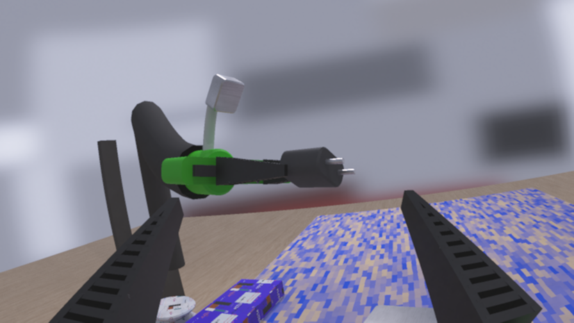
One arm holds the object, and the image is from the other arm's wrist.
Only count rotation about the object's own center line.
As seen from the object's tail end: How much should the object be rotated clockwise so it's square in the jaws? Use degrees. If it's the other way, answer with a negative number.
+25
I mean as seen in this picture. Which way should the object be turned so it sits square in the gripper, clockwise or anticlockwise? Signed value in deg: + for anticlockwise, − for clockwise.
+25
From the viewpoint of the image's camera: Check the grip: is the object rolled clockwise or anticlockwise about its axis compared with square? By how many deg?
25 degrees clockwise
